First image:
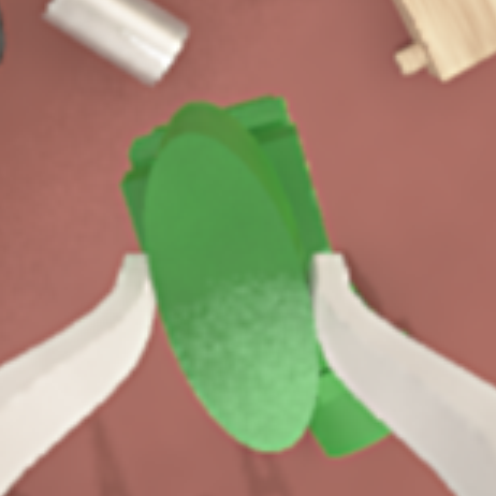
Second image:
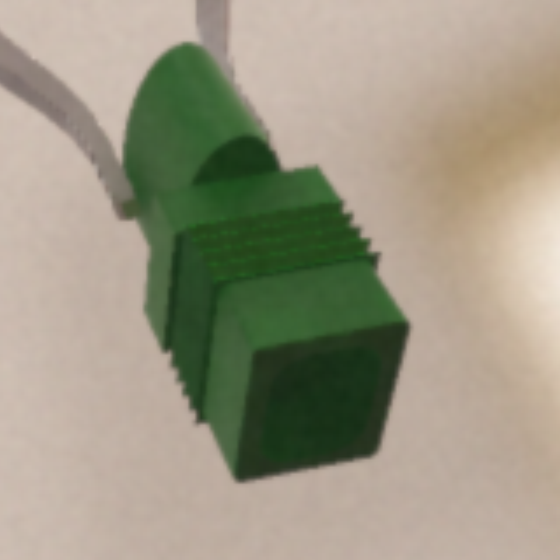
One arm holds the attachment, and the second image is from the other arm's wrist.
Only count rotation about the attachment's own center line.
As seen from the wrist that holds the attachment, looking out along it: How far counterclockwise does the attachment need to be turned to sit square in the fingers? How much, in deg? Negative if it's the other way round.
-16

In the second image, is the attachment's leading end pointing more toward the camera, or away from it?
Toward
